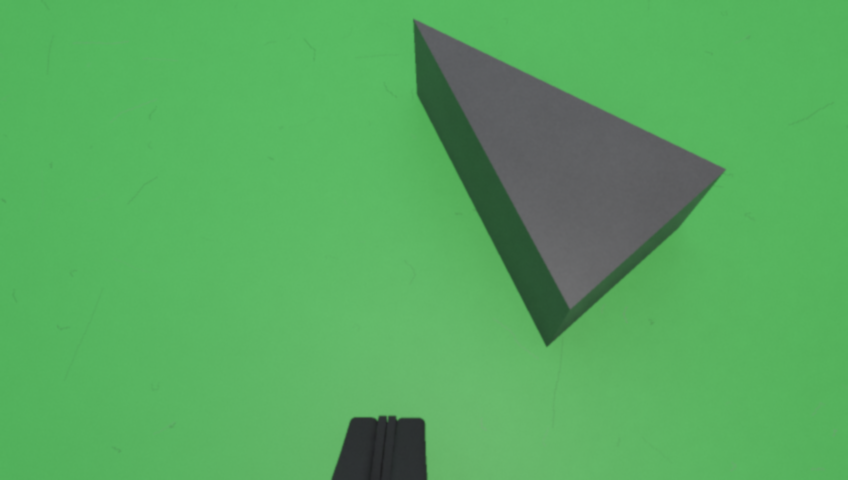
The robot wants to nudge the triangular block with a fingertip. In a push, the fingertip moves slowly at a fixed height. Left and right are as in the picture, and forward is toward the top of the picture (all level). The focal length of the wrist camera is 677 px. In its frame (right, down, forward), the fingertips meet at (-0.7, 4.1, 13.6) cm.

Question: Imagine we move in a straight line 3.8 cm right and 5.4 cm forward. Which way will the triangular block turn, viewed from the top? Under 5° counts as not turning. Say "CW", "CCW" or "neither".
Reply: CCW
